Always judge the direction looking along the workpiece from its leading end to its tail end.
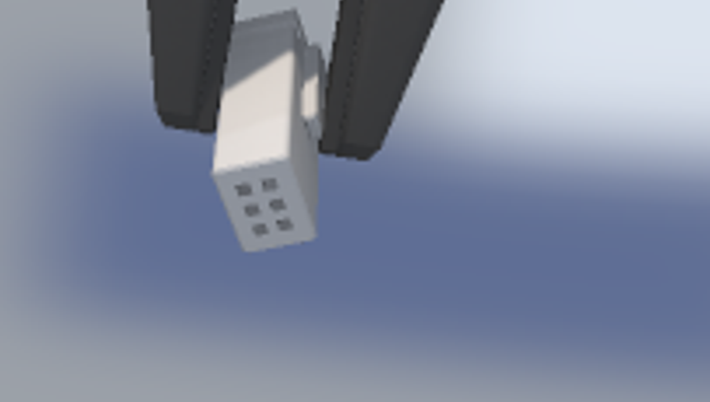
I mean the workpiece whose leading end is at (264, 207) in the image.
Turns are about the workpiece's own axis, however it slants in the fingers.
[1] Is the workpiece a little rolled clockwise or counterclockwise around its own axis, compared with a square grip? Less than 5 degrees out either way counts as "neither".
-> Counterclockwise
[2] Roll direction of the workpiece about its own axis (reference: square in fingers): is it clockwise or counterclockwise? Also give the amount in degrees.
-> Counterclockwise, 25 degrees
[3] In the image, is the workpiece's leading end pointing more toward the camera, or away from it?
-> Toward
